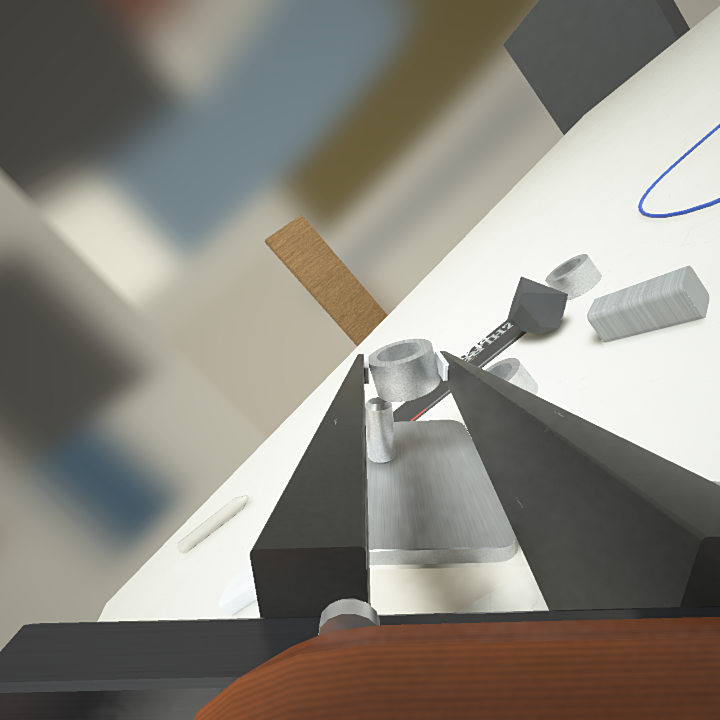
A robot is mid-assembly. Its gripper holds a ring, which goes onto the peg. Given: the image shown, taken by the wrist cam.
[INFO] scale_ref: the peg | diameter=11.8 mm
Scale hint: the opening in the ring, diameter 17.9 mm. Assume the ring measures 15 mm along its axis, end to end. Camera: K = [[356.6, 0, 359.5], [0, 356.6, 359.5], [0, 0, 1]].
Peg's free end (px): [377, 400]
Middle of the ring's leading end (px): [408, 385]
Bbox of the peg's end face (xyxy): [368, 397, 387, 404]
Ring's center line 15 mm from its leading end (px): [399, 352]
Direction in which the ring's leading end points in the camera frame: [0.29, 0.90, 0.33]
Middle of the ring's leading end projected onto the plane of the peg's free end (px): [409, 398]
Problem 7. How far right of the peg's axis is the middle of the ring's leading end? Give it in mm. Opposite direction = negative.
13
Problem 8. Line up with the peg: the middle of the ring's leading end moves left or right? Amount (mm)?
Left, 13 mm
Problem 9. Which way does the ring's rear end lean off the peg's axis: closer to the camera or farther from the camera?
Closer
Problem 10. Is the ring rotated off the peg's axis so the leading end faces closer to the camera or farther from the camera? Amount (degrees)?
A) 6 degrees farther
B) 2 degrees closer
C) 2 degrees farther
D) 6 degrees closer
A
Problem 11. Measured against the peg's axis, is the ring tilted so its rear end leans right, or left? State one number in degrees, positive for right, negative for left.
-12
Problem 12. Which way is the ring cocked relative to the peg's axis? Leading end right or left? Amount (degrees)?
Right, 12 degrees
